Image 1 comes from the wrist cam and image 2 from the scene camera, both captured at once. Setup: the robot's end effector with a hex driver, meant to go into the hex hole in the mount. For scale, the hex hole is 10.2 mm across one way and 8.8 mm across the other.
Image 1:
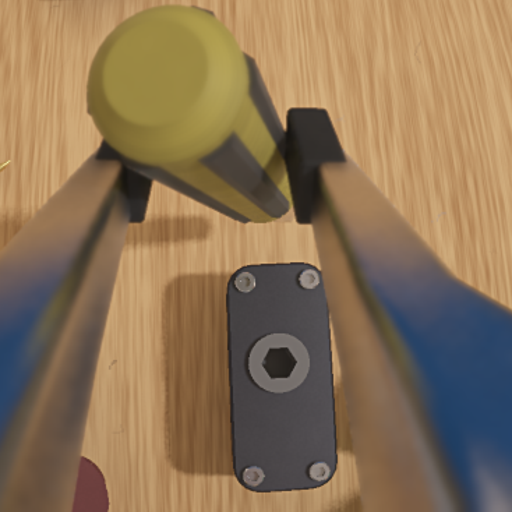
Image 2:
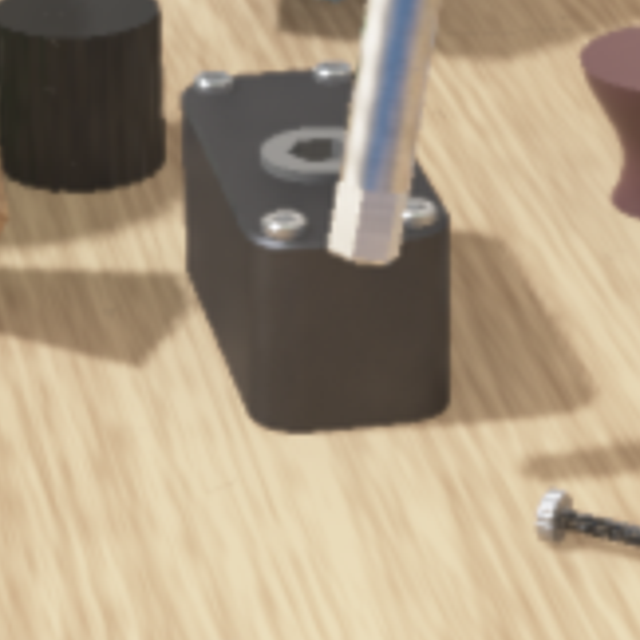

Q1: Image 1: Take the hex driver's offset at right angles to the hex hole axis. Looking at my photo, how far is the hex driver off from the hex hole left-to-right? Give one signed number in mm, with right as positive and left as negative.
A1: +2 mm

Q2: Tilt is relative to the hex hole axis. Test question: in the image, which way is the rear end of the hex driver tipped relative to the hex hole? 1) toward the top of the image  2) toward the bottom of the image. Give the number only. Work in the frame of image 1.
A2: 2

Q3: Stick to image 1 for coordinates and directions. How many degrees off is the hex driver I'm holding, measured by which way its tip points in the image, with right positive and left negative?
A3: 11°

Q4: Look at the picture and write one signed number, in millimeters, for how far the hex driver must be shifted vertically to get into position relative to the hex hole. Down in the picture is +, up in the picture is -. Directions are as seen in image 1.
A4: +45 mm

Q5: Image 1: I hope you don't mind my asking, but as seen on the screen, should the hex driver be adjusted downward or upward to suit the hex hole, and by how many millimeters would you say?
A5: Downward, 45 mm

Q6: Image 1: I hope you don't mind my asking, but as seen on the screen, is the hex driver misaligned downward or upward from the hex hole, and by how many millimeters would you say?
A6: Upward, 45 mm
